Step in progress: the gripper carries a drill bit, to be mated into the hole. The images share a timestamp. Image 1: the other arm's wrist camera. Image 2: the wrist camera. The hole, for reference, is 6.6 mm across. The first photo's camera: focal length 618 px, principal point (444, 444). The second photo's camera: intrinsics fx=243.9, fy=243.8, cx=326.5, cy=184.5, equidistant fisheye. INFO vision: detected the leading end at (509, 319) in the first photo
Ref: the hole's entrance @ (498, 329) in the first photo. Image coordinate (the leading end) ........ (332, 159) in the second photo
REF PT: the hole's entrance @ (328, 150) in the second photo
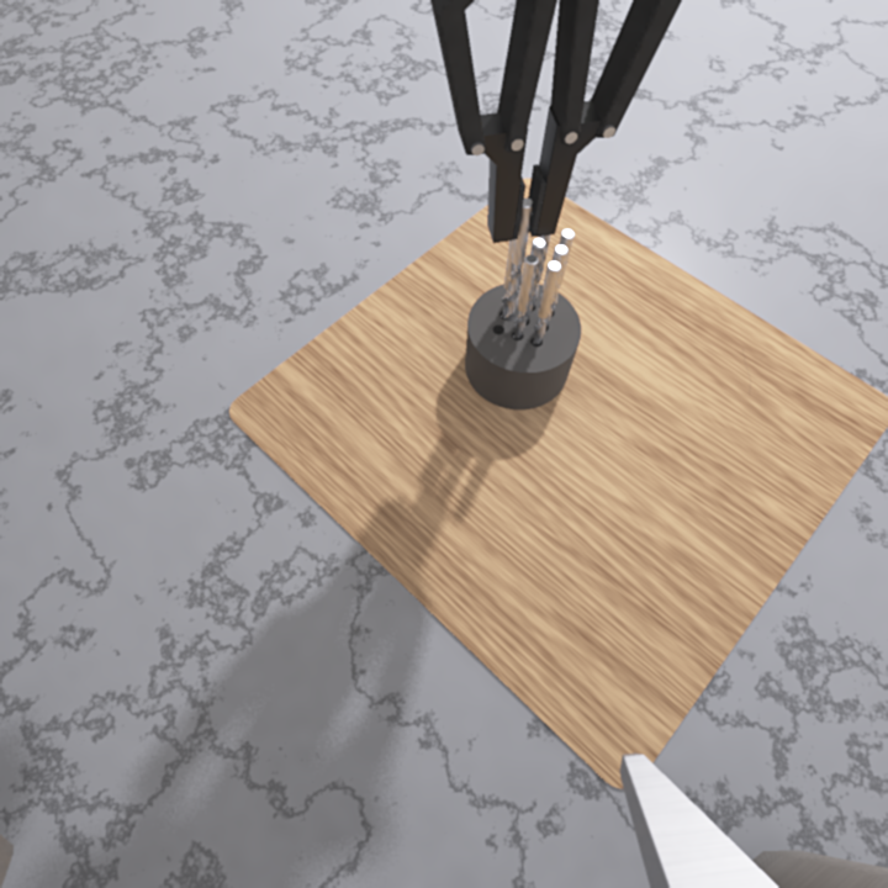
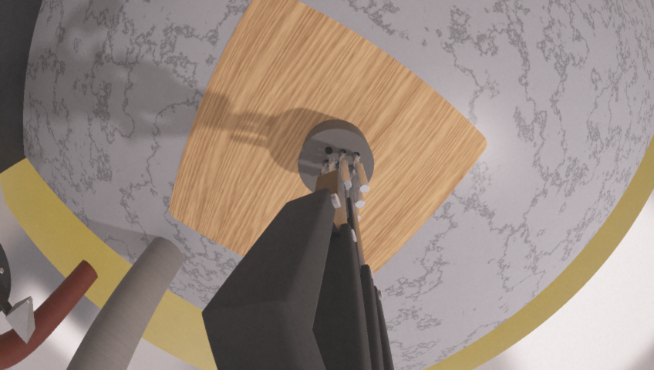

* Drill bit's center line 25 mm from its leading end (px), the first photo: (514, 286)
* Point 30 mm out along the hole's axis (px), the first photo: (503, 292)
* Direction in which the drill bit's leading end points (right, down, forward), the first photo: [0.00, 0.48, 0.88]
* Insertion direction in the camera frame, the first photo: [-0.01, 0.46, 0.89]
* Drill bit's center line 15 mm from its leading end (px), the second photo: (333, 166)
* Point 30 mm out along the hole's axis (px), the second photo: (328, 164)
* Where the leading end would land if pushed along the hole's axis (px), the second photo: (332, 156)
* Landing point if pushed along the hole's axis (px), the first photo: (507, 326)
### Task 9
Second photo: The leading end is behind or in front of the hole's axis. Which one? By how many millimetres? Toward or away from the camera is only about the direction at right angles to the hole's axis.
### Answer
4.7 mm behind
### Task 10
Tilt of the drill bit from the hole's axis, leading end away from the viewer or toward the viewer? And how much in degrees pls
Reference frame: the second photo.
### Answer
1° away
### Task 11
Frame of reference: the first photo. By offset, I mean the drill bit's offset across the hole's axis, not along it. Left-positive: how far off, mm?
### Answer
-4.8 mm
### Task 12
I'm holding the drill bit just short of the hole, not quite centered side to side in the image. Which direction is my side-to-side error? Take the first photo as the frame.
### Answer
Rightward.
